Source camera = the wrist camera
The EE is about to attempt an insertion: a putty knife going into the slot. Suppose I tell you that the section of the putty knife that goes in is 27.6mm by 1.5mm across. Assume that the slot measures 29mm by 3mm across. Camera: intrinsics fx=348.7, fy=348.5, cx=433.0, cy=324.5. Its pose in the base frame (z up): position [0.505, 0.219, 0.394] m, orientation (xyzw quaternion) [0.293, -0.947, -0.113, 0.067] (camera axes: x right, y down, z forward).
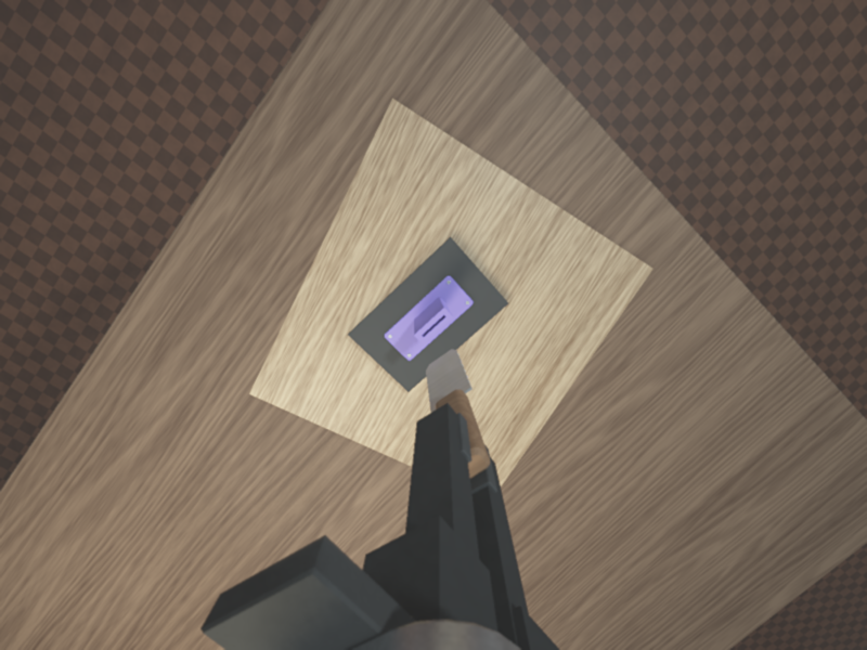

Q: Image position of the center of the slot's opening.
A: (433, 326)

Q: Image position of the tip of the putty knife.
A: (440, 357)

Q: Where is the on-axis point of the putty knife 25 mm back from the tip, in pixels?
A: (443, 370)

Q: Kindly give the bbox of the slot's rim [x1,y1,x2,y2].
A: [421, 314, 446, 337]

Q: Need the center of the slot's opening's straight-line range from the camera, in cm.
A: 32.7 cm

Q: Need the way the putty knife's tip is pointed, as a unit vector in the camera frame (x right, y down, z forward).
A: [-0.07, -0.26, 0.96]

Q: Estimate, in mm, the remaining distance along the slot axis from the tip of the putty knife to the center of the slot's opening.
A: Unclear from this far: about 46 to 80 mm. A closer look would help.

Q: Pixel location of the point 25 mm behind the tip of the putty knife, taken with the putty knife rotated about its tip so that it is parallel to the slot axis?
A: (443, 369)

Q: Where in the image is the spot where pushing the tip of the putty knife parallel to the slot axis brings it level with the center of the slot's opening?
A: (434, 332)

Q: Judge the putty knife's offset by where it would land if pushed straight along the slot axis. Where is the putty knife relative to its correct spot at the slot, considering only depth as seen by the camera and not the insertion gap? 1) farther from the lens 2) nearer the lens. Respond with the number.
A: 1

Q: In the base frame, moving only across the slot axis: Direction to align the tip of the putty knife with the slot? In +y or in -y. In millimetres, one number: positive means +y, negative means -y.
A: -5

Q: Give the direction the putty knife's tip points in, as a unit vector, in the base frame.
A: [0.01, -0.01, -1.00]

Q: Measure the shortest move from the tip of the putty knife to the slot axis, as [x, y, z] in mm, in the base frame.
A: [4.5, -4.6, 0.0]

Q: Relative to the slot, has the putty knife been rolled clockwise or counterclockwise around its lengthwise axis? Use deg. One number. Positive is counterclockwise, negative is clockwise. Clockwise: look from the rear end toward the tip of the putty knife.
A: -7

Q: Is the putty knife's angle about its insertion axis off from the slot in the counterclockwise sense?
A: No.

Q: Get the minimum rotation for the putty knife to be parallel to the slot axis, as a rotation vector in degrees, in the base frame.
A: [0, 1, 0]
